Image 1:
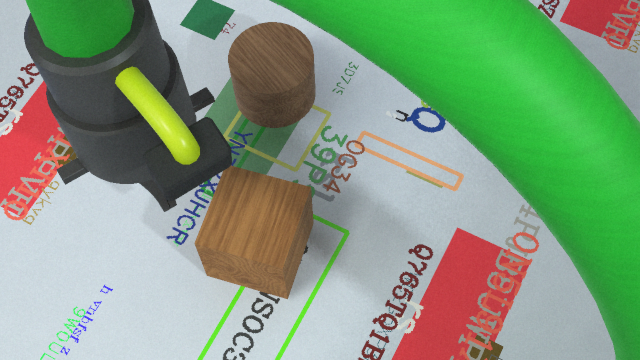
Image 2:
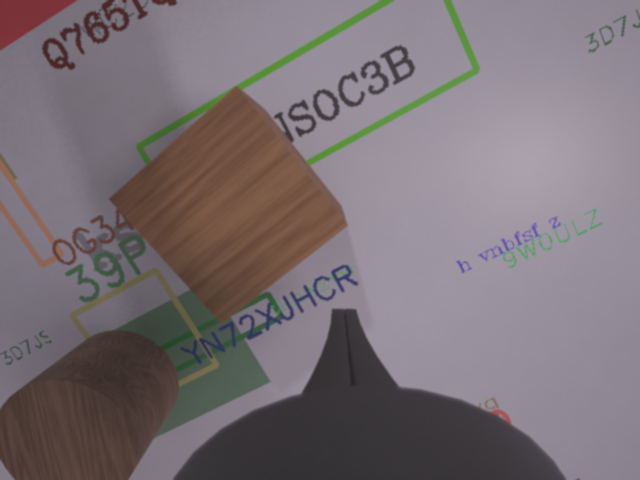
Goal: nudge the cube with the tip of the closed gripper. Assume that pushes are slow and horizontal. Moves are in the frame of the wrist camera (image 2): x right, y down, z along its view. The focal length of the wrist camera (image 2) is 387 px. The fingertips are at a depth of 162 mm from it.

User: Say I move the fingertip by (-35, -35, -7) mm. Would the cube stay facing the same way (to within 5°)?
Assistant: Yes
